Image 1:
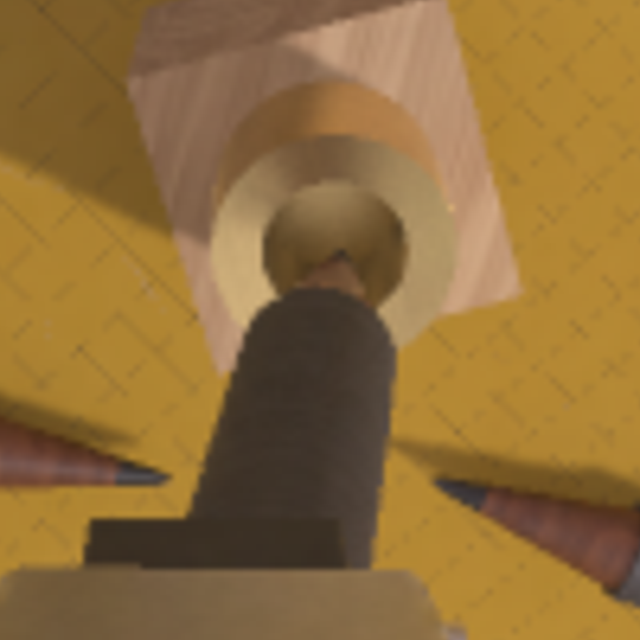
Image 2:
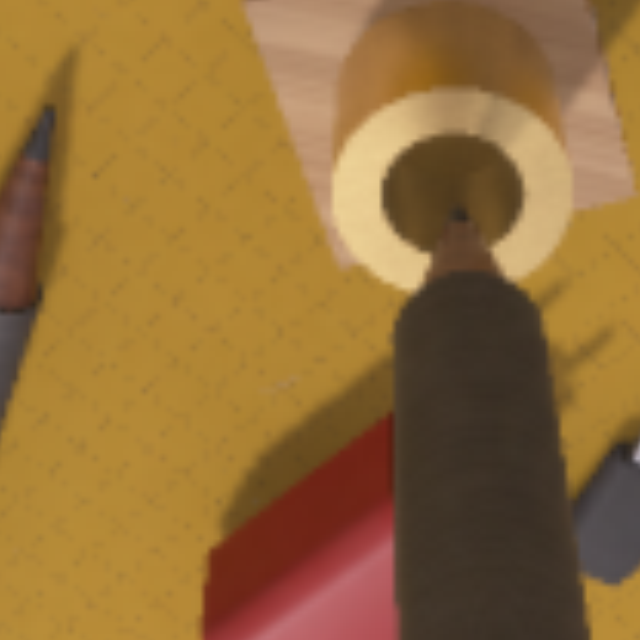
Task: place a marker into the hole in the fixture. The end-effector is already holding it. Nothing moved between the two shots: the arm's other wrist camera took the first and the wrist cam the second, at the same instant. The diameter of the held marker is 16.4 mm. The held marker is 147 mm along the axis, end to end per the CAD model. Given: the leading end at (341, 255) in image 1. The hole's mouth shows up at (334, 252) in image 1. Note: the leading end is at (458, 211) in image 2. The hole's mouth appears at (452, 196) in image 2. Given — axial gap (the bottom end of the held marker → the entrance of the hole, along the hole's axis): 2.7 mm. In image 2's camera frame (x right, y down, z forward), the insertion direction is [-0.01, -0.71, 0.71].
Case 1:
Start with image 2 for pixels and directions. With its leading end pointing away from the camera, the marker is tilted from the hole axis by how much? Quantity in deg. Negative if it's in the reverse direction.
6
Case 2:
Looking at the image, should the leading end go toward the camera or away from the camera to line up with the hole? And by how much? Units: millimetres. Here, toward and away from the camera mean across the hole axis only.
Toward, 1 mm
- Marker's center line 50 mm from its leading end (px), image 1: (305, 419)
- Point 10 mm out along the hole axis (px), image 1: (337, 280)
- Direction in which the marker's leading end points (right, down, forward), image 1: [0.12, -0.40, 0.91]
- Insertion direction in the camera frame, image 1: [0.01, -0.40, 0.92]
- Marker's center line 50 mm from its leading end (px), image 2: (474, 409)
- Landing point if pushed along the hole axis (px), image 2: (457, 200)
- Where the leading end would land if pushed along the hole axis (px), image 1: (340, 248)
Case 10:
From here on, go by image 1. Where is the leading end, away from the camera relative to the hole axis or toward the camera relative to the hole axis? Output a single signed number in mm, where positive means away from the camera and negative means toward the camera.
-1
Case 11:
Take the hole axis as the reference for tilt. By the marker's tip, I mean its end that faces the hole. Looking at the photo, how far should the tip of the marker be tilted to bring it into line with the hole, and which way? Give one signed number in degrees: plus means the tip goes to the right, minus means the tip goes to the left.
-6°
